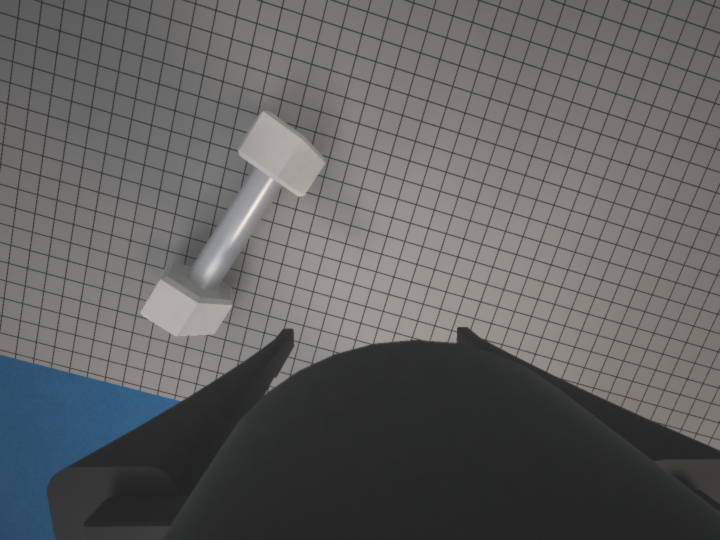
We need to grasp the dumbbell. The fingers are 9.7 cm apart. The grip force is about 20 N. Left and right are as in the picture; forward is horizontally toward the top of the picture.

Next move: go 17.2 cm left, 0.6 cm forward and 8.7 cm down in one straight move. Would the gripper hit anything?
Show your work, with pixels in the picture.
Path of the gripper's tip: (375, 337) to (180, 295)
Height above the table: 8.7 cm to 0.0 cm
After 8.2 cm, a finger hits the dumbbell at (195, 308).
Answer: Yes.
